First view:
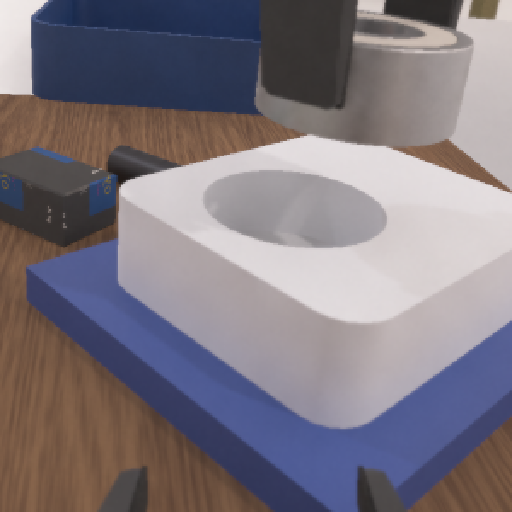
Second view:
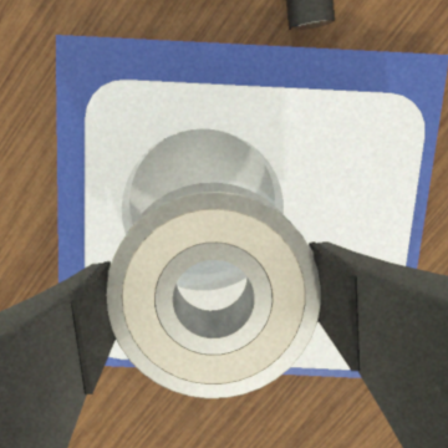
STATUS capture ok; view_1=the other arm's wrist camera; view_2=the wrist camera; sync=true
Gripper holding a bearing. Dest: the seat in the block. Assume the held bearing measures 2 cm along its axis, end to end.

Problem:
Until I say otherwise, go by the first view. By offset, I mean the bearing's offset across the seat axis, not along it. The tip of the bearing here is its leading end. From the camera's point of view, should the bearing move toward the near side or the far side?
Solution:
Toward the far side.

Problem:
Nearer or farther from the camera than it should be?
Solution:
nearer

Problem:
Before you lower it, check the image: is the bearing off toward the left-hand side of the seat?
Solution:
No

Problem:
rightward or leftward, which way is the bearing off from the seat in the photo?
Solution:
rightward

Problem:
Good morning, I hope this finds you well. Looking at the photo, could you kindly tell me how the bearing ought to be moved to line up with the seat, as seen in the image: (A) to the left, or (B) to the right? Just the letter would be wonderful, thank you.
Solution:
A
